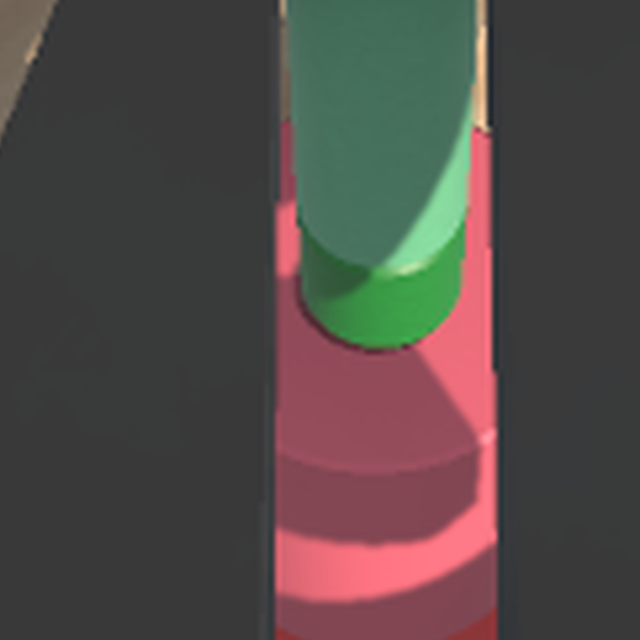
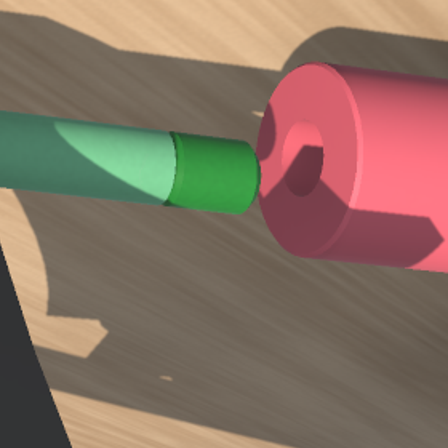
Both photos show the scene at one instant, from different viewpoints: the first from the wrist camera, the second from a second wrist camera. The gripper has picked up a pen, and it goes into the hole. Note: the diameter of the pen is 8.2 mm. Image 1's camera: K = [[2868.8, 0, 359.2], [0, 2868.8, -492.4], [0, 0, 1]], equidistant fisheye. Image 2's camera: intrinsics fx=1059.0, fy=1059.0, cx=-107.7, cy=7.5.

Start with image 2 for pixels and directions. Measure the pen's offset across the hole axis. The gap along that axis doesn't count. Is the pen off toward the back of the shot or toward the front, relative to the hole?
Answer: Toward the front
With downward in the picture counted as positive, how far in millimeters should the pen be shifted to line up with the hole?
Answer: -3.0 mm
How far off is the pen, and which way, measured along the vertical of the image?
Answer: 3.0 mm toward the bottom
